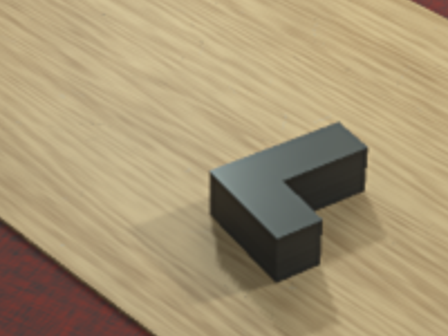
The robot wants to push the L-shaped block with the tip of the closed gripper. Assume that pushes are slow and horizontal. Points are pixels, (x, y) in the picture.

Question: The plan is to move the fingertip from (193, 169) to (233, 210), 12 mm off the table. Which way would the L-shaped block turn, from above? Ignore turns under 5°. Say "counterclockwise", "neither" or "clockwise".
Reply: counterclockwise
